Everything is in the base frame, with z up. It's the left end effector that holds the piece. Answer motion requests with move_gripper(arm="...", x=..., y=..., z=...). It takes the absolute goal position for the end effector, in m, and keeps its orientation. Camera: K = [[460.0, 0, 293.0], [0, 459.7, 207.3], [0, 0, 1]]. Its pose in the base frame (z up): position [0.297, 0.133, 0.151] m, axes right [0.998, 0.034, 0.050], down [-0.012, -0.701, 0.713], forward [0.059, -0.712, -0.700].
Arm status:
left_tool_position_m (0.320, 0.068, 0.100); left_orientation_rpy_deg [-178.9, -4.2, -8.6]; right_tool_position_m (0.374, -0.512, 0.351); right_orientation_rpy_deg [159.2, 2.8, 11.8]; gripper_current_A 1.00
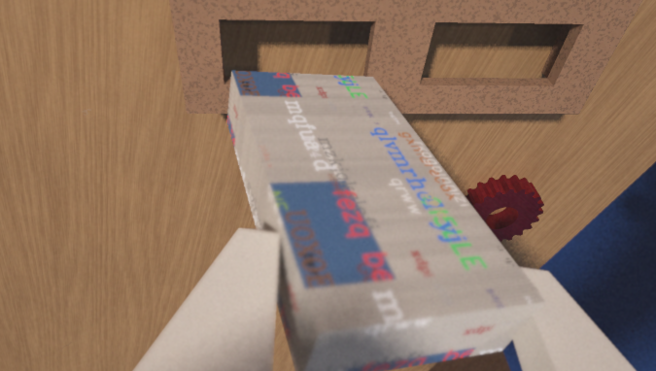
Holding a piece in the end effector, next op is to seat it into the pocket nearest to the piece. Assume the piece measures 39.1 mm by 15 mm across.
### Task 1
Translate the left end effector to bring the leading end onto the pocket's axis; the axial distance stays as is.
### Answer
move_gripper(arm="left", x=0.320, y=0.071, z=0.100)
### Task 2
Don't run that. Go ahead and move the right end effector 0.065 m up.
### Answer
move_gripper(arm="right", x=0.374, y=-0.512, z=0.416)
